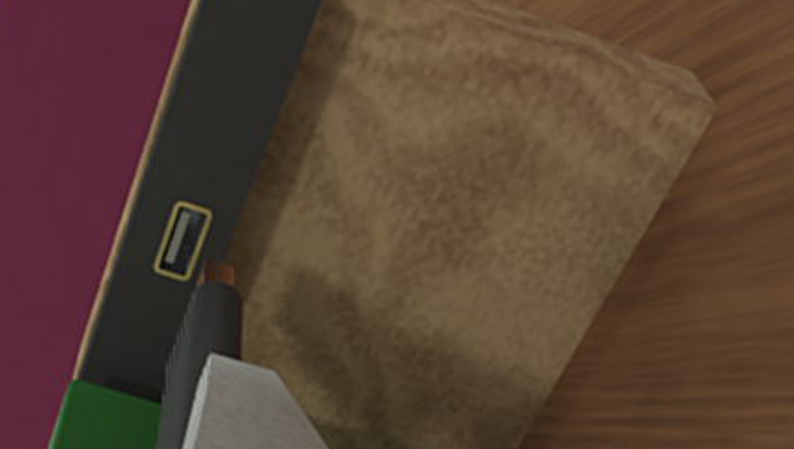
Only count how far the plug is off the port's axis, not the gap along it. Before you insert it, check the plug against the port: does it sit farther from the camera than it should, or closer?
Closer
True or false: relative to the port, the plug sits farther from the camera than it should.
False
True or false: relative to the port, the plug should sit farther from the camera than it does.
True
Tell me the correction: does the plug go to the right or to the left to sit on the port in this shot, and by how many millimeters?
To the left, 5 millimeters
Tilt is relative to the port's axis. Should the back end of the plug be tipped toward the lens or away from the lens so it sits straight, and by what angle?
Away from the lens, 2°
